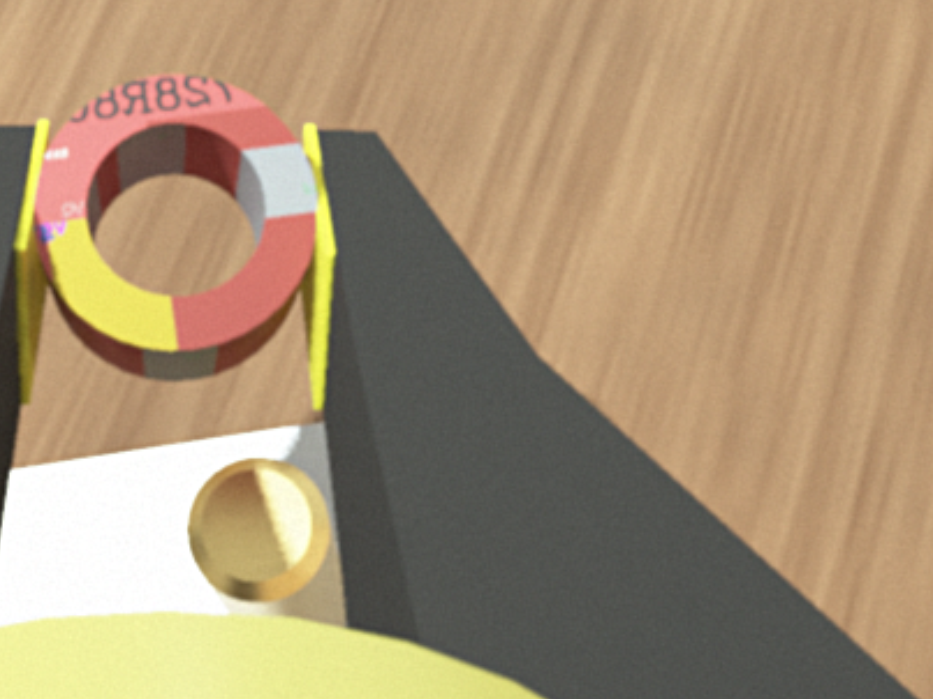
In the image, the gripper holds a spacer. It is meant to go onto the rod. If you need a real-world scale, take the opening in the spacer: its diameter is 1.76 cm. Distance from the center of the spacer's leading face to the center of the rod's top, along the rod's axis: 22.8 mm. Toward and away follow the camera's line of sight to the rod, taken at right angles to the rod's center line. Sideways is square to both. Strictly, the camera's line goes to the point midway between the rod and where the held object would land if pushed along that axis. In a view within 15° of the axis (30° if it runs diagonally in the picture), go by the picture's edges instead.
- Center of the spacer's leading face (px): (174, 253)
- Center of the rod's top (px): (255, 524)
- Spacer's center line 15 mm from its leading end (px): (175, 214)
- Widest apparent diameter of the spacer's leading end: 257 px
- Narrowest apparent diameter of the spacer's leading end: 249 px
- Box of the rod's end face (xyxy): [200, 469, 310, 581]
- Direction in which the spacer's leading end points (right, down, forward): [-0.02, 0.36, 0.93]
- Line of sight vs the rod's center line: 12°
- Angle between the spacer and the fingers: 47°
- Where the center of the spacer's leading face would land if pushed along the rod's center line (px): (200, 320)
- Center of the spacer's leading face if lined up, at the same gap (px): (234, 478)
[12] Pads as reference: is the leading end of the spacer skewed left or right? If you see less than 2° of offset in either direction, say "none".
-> none
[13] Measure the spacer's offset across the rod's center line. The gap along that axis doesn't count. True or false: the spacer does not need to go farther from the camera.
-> True
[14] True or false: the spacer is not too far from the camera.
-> False
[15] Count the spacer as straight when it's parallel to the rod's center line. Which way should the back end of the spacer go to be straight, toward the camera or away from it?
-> Away from the camera, by 9°.
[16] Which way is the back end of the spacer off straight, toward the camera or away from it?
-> Toward the camera, by 9°.
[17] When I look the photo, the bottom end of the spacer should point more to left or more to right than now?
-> right
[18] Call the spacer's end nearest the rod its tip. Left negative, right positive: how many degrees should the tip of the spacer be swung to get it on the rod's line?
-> 5°
